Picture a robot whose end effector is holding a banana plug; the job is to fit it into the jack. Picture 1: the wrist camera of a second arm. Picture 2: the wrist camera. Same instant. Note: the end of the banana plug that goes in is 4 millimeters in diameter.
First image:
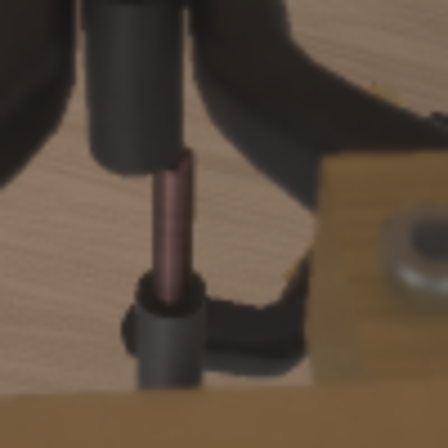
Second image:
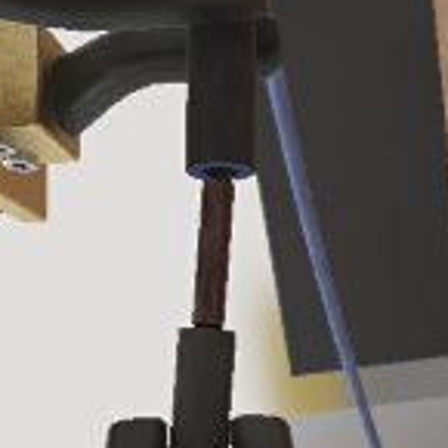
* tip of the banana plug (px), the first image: (174, 152)
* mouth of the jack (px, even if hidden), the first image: (136, 142)
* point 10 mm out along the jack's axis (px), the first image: (137, 218)
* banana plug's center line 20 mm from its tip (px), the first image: (171, 304)
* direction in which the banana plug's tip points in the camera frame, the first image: [0.02, -0.85, -0.52]
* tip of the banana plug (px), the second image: (219, 179)
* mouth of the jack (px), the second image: (220, 171)
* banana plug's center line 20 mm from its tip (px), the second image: (206, 346)
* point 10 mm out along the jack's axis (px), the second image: (219, 252)
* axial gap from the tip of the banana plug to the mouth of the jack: 2.0 mm
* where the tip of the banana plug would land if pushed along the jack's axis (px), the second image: (219, 162)
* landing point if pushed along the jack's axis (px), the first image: (174, 136)
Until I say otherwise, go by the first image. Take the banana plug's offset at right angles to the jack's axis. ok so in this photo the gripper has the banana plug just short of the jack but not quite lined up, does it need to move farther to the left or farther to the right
farther to the left
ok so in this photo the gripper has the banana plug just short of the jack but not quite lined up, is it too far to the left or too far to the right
too far to the right
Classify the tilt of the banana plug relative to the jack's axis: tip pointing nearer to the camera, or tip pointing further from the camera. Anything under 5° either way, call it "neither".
neither
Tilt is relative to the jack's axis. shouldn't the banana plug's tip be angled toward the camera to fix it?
yes
